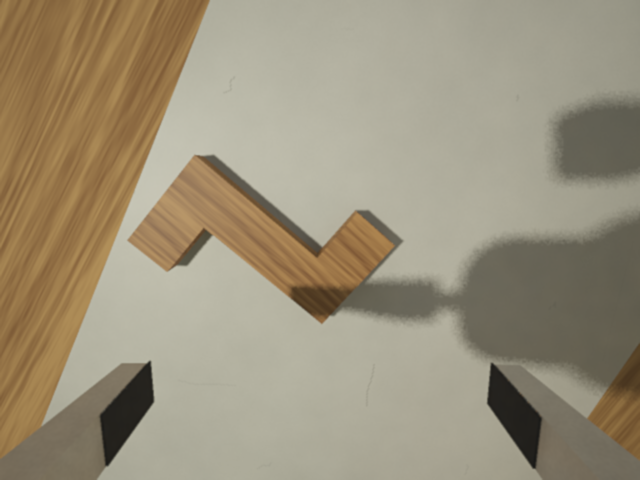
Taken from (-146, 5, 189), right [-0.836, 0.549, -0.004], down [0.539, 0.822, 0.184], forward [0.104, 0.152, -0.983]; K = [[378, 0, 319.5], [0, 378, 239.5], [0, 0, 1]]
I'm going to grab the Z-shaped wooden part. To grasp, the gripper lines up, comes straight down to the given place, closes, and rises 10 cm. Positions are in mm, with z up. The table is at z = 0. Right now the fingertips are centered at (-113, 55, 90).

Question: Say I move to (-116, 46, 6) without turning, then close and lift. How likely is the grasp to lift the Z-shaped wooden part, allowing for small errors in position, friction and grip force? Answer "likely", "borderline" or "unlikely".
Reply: unlikely
